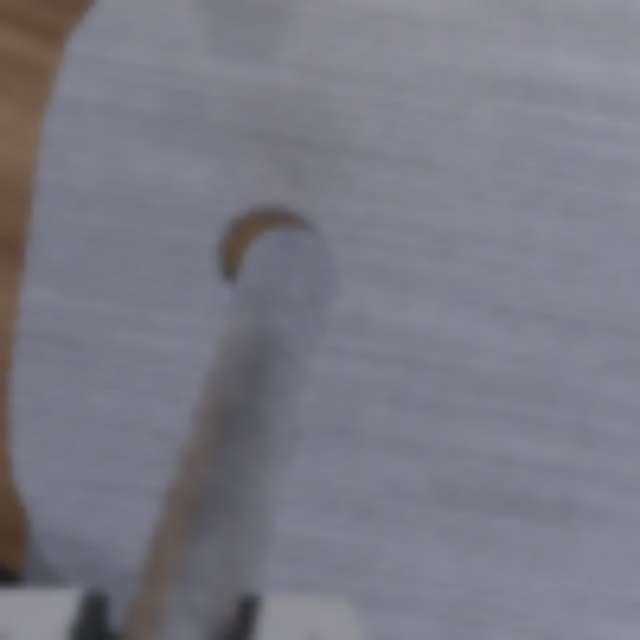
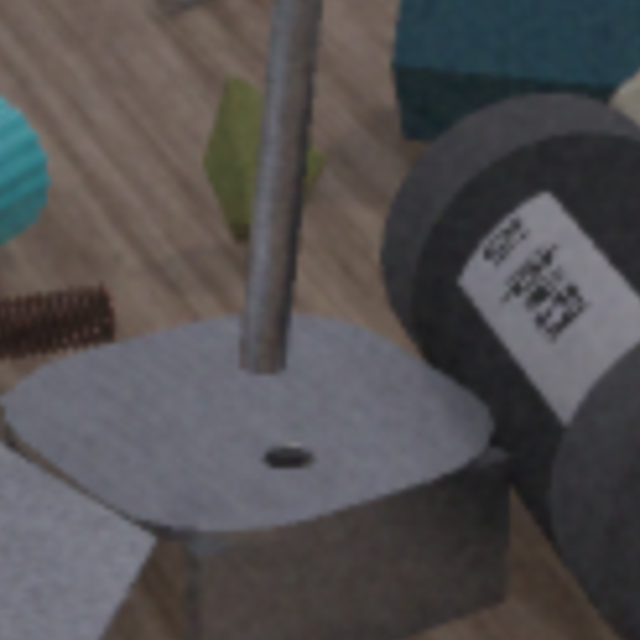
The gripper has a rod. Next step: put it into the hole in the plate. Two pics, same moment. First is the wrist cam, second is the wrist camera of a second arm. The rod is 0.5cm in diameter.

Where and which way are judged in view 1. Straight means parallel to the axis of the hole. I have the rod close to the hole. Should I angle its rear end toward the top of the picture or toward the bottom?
Top

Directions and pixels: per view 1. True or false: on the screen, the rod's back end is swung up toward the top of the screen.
False

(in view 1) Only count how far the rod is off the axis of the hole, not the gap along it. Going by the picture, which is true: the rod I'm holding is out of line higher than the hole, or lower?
higher

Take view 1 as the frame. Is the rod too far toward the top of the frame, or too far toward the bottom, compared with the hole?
Too far toward the top

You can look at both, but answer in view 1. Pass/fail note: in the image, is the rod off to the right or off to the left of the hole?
Off to the right

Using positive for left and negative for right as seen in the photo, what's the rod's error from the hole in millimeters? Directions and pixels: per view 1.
-1.6 mm
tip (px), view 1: x=290, y=274
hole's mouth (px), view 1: x=271, y=263
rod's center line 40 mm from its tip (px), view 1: x=198, y=587
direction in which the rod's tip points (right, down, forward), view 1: [0.03, -0.44, 0.90]
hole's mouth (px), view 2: x=289, y=455
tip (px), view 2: x=262, y=364
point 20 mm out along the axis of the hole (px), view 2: x=290, y=285
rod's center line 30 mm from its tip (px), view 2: x=288, y=98
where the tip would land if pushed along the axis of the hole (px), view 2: x=262, y=458
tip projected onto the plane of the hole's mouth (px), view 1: x=300, y=220

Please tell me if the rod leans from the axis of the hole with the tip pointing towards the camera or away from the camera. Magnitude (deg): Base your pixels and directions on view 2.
towards, 1°
